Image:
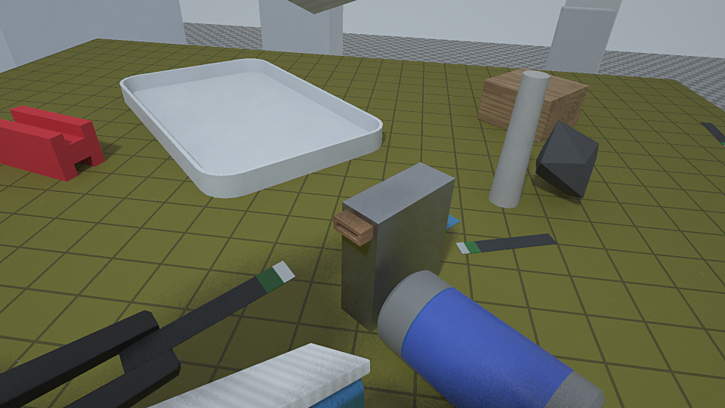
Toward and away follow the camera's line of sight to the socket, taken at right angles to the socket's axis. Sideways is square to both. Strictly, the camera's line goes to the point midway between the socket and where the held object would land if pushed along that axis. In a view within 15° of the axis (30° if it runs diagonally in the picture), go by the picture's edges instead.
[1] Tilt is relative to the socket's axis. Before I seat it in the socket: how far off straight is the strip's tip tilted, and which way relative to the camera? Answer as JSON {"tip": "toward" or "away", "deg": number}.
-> {"tip": "toward", "deg": 13}
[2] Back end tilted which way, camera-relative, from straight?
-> Away from the camera.
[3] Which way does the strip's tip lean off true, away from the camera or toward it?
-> Toward
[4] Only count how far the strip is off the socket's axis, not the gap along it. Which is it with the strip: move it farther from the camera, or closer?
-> Move it closer to the camera, 9.1 mm.
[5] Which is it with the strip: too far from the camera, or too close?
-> Too far from the camera, 9.1 mm.
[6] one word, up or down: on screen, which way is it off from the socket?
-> down
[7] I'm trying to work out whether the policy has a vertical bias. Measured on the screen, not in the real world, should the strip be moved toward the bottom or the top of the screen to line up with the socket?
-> Top
